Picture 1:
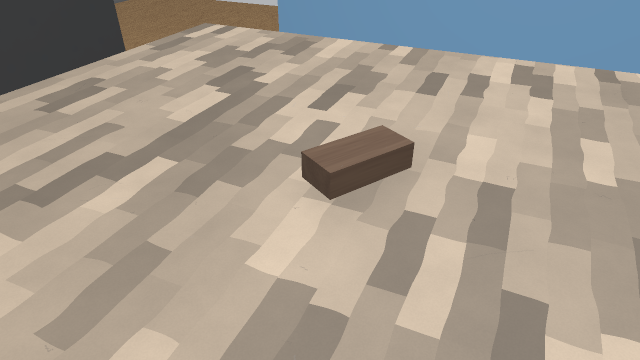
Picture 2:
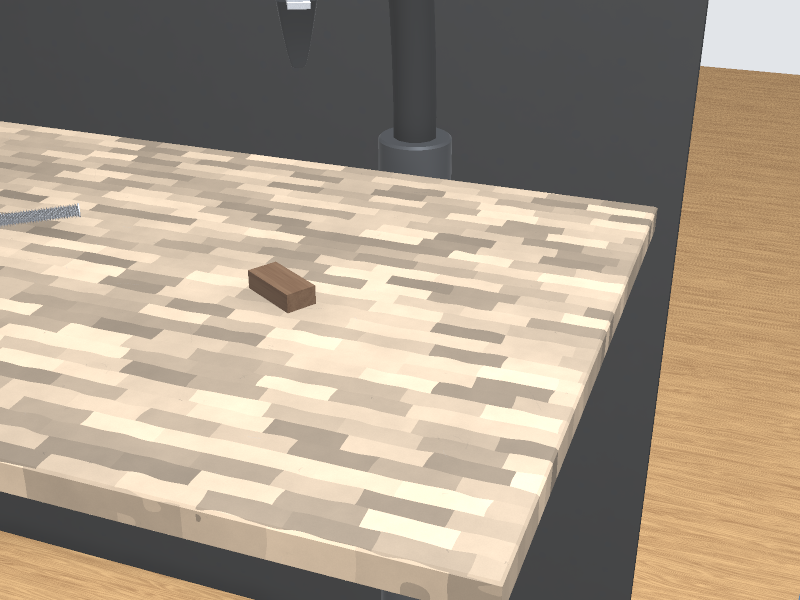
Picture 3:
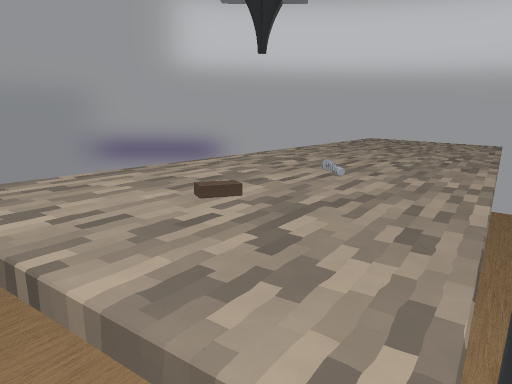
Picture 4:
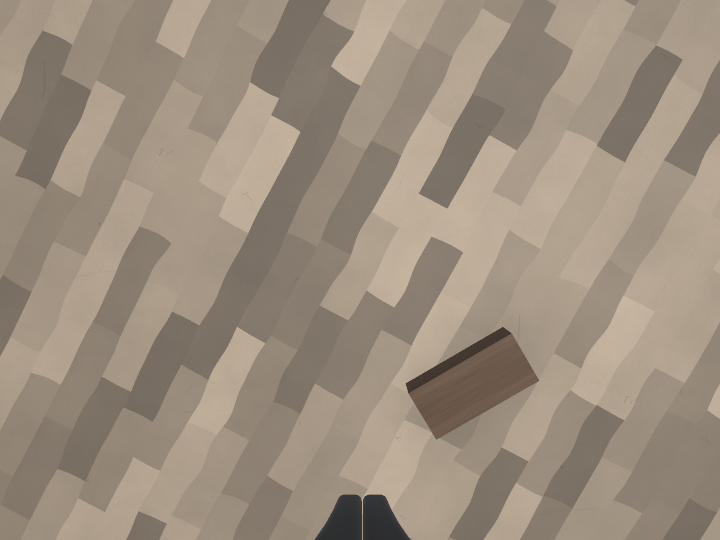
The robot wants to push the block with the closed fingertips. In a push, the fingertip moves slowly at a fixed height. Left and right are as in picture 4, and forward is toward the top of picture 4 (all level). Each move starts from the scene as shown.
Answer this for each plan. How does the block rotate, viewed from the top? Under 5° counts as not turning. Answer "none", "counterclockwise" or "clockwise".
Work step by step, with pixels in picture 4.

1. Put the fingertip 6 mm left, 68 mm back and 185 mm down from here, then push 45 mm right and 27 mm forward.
Center of mass: (470, 382)
Path: (351, 454) to (431, 407)
Looking along the push, its line passes 2 mm right of the center of mass.
That leaves almost no lever to turn it.
Answer: none

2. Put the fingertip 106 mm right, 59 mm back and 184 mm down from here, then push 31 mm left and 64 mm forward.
Center of mass: (470, 382)
Path: (551, 440) to (498, 326)
Looking along the push, its line passes 27 mm right of the center of mass.
Pushing on the right turns it counterclockwise.
Answer: counterclockwise
